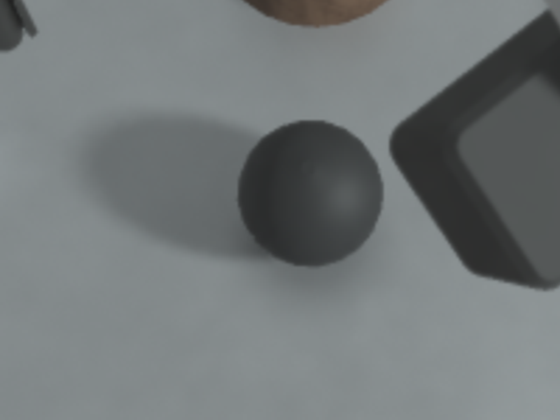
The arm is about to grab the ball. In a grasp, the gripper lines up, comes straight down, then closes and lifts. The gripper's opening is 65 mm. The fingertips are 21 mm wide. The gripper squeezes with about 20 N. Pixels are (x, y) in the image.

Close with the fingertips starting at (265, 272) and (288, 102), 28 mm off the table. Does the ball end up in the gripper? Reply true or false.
true
